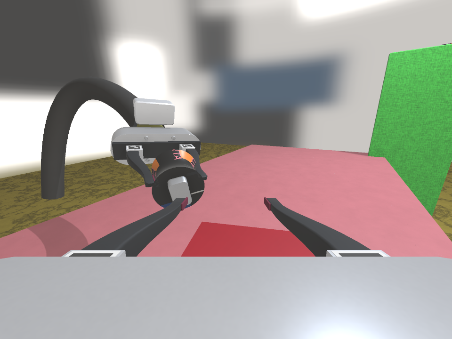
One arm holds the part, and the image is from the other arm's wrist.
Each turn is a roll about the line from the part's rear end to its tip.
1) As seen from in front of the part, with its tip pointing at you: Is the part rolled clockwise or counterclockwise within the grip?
counterclockwise
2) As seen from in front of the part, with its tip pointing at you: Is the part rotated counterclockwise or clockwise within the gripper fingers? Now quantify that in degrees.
15° counterclockwise
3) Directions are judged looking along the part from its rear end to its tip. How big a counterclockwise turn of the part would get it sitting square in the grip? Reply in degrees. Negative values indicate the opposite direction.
15
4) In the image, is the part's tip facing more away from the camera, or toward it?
toward
